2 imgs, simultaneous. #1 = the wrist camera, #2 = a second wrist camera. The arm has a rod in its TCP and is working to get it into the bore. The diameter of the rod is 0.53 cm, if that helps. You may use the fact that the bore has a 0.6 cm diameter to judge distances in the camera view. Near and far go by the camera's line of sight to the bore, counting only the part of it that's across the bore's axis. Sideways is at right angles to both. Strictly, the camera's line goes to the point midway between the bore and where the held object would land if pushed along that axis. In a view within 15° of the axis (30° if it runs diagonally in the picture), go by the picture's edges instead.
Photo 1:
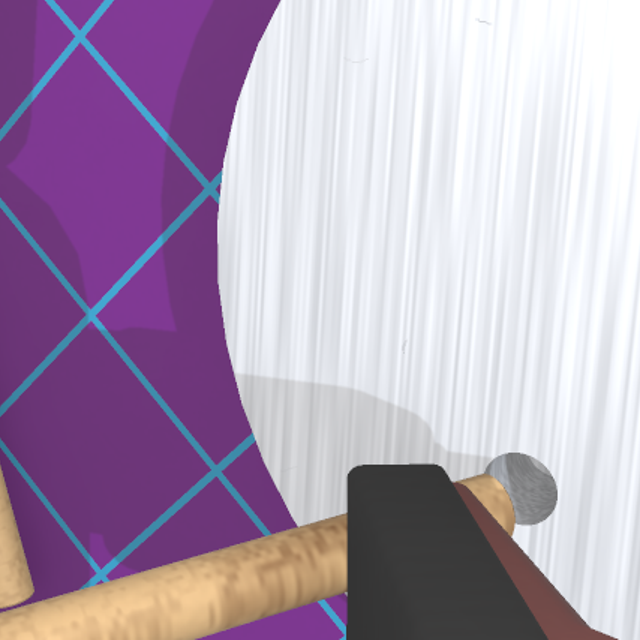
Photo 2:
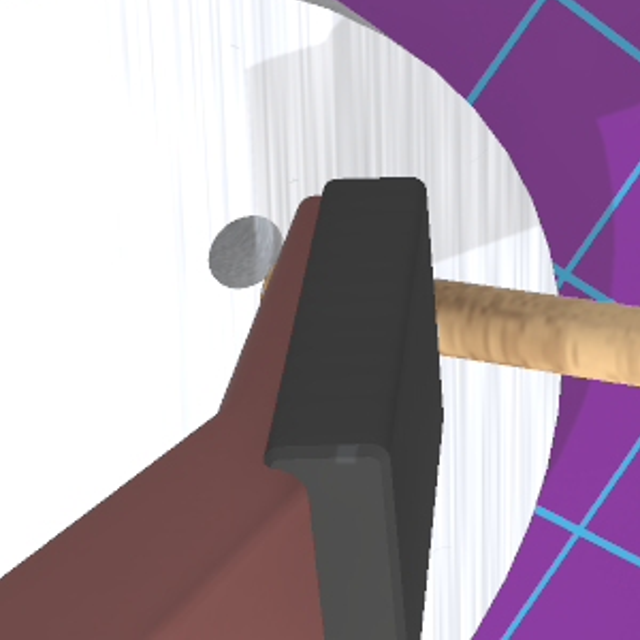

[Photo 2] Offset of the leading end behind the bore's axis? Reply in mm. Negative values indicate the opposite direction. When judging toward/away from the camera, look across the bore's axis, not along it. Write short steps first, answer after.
Photo 2: leading end at [278, 292], bore at [246, 252]
Photo 1: leading end at [495, 507], bore at [519, 489]
Let g be the gap along the axis, d the offset away from photo 2's camera, and s the offset to the right in photo 2
s ≈ -0.3 mm
In photo 2 it looks 3.8 mm out along the axis: 0.56 g + 0.83 d = 3.8
In photo 1 it looks 2.3 mm out along the axis: 0.46 g - 0.35 d + 0.81 s = 2.3
Solving: g = 6.0 mm, d = 0.6 mm
So: 0.6
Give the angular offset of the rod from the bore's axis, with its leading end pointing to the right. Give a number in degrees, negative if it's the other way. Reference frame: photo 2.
-31
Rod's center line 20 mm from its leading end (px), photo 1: [263, 577]
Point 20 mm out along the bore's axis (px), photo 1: [428, 591]
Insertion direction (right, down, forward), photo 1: [0.53, -0.18, 0.83]
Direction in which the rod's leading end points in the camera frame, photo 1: [0.91, -0.16, 0.38]
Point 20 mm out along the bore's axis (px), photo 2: [360, 370]
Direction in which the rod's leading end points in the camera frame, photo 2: [-0.92, -0.07, 0.40]
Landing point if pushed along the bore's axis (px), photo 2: [247, 260]
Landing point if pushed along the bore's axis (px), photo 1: [519, 480]
